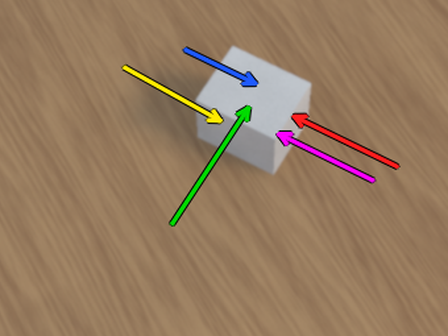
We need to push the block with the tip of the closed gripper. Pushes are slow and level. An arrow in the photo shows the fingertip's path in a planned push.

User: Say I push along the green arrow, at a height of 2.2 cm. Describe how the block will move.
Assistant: It slides along with almost no turn.
